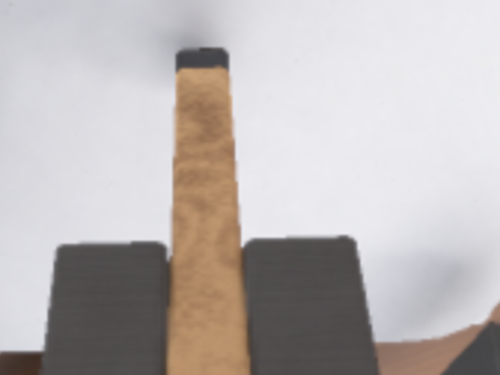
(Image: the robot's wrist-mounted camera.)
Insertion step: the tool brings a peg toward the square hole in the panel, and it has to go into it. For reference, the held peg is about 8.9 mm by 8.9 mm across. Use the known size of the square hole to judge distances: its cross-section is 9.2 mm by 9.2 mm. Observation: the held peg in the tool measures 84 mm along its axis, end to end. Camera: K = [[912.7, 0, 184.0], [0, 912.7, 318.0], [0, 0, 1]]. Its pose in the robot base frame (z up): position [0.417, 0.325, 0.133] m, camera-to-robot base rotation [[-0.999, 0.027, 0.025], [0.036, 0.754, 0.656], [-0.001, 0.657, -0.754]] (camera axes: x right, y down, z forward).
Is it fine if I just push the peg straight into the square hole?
Yes. It's lined up and straight, so push it straight in.

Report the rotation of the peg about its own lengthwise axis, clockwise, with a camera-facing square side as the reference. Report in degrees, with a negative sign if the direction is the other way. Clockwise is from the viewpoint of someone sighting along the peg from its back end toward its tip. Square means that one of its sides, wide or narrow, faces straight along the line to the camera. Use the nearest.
0

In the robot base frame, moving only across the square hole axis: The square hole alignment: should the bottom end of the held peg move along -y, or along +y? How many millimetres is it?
0.0 mm

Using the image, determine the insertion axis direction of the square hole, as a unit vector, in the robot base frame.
[0.00, 0.00, -1.00]

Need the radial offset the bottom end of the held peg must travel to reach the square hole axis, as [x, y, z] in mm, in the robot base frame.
[0.0, 0.0, 0.0]

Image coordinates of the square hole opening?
(202, 73)

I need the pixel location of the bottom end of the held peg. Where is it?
(203, 92)

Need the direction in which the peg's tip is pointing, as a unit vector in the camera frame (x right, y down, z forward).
[0.01, -0.66, 0.75]

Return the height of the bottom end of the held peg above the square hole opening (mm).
6.8 mm

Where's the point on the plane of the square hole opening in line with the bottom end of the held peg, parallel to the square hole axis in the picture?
(202, 73)

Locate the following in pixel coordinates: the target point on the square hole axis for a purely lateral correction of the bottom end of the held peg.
(203, 92)

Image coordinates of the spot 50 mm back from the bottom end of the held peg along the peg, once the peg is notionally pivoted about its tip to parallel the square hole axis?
(208, 281)
